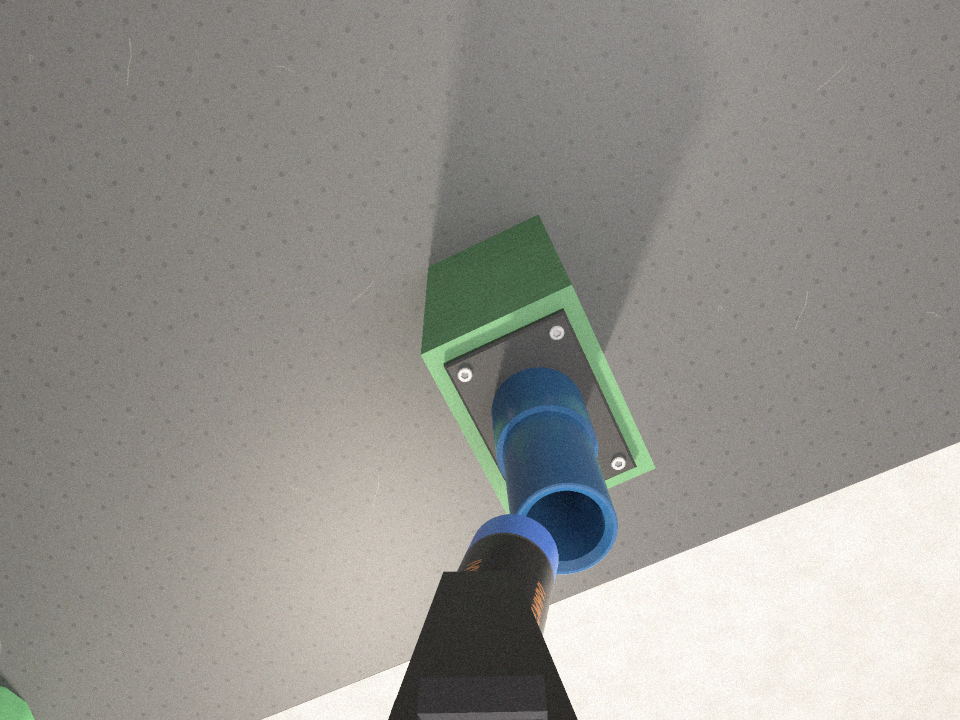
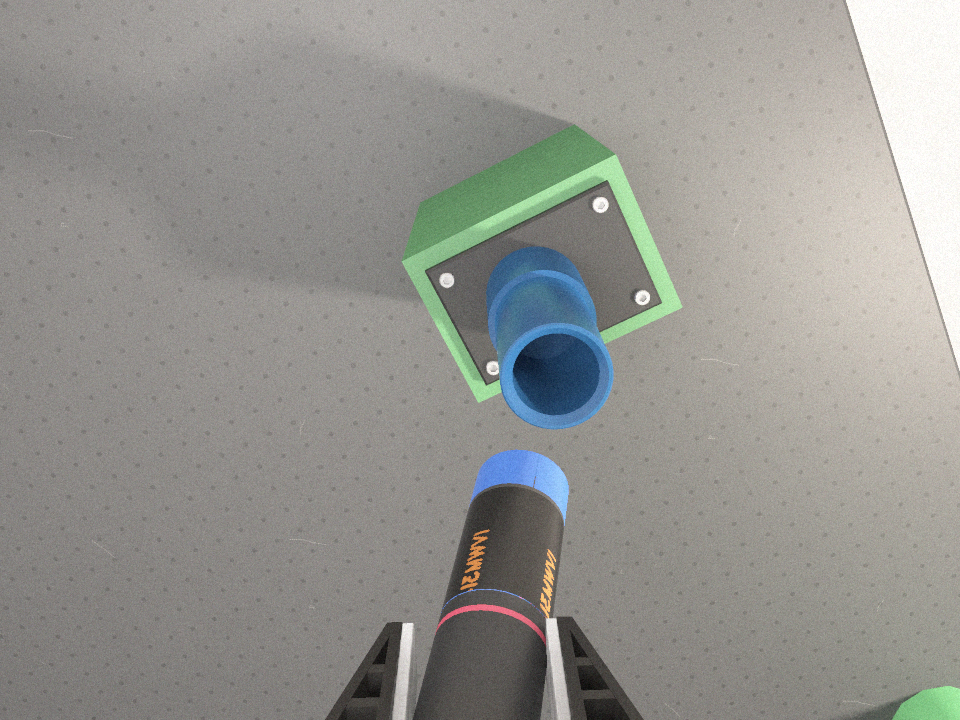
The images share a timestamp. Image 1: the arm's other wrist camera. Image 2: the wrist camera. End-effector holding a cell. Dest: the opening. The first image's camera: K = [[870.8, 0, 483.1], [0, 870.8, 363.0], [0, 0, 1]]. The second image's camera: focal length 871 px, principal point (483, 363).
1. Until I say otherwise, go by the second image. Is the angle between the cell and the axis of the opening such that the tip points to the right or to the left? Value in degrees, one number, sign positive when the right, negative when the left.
12
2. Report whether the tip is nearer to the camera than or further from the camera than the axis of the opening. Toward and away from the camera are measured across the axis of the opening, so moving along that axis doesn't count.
further
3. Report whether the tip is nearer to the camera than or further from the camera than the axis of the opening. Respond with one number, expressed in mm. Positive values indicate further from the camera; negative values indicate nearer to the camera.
13.8
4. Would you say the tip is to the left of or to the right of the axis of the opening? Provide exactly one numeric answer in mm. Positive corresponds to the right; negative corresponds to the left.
-12.7
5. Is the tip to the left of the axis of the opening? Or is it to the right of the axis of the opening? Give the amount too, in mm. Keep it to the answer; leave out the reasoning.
left, 12.7 mm
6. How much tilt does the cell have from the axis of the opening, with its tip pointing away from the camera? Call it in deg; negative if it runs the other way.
-10
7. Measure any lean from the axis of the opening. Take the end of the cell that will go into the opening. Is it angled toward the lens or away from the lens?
Toward the lens
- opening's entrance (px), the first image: (565, 530)
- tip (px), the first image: (514, 556)
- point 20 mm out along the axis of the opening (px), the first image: (575, 574)
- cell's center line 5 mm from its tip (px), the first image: (511, 564)
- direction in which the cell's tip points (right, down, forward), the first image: [0.17, -0.18, 0.97]
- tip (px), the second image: (522, 485)
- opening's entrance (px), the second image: (556, 377)
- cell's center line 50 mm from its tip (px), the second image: (487, 664)
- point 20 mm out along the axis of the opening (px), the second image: (565, 409)
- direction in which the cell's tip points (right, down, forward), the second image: [0.16, -0.53, 0.84]
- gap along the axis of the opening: 26.7 mm
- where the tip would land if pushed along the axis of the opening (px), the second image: (516, 436)
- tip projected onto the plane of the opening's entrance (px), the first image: (507, 498)
